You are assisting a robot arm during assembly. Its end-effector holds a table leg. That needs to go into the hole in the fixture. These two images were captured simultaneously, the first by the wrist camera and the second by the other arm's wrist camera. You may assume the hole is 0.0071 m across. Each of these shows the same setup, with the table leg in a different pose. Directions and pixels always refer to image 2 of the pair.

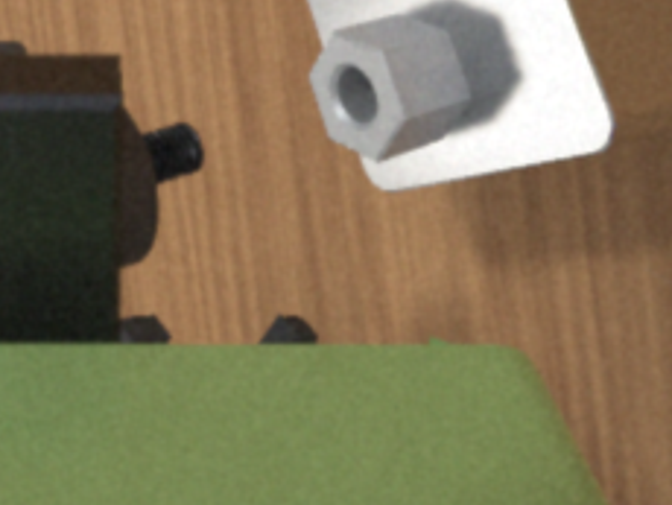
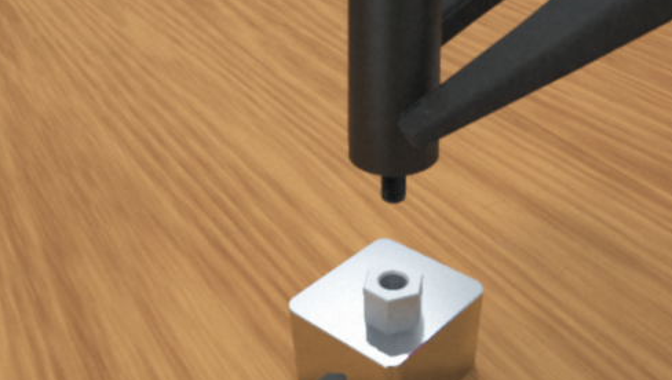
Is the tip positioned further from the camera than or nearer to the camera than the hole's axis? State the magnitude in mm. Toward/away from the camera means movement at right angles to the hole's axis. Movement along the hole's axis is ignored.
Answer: 0.0 mm

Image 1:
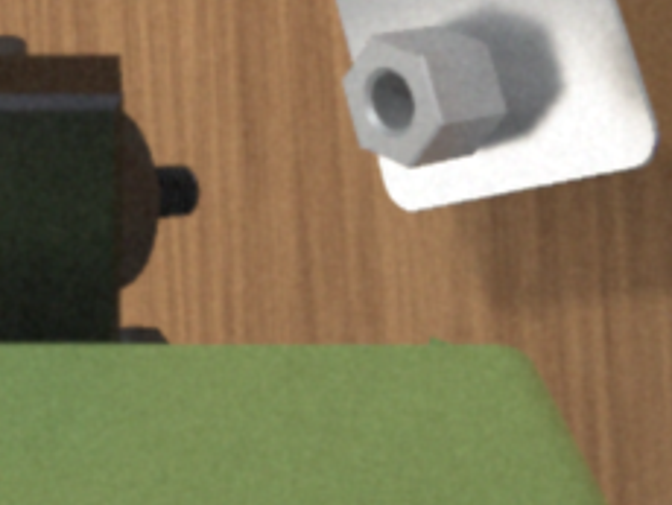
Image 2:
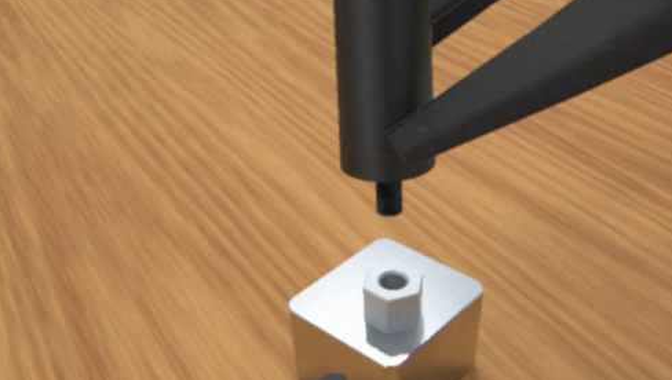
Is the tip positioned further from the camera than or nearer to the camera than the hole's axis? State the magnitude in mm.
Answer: 9.2 mm nearer

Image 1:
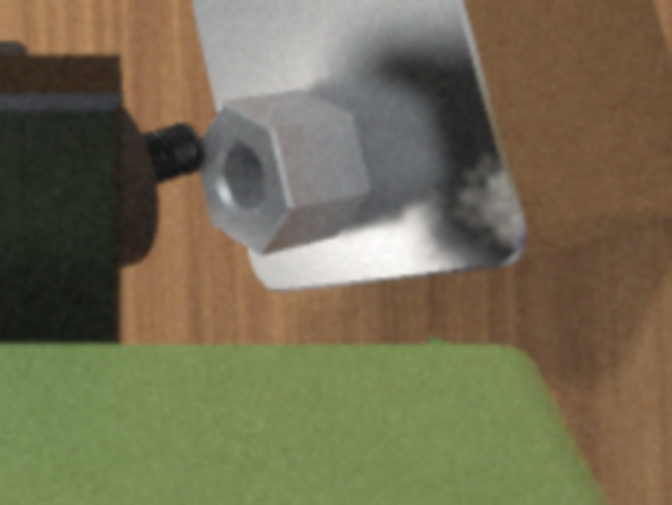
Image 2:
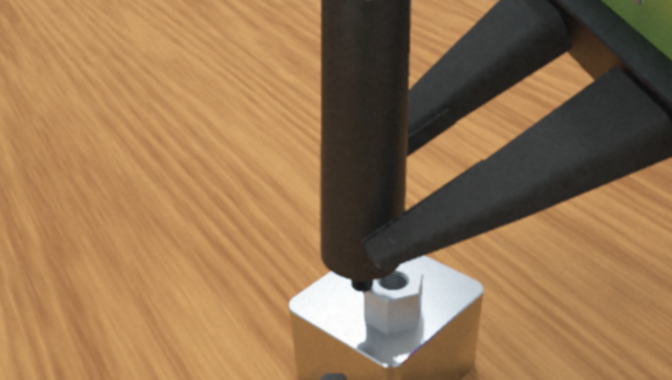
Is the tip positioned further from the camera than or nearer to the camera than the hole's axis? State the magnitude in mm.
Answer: 2.4 mm nearer

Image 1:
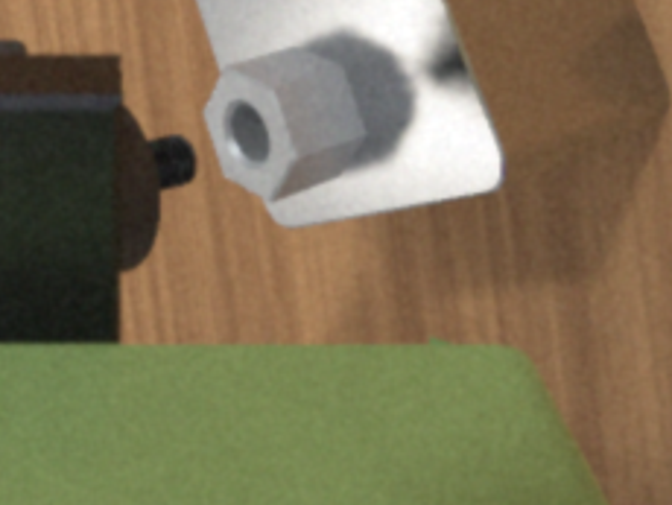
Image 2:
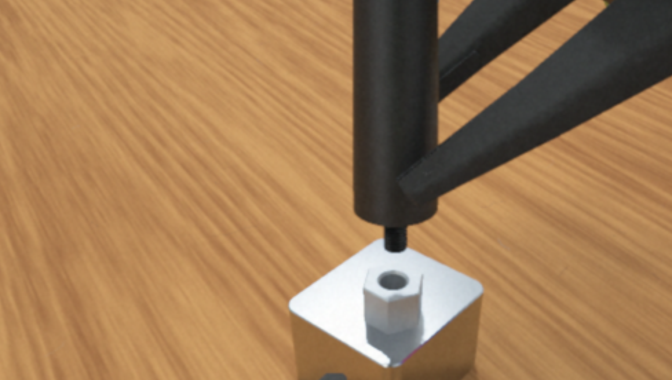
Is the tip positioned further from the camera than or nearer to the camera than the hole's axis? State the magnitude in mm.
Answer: 0.2 mm further
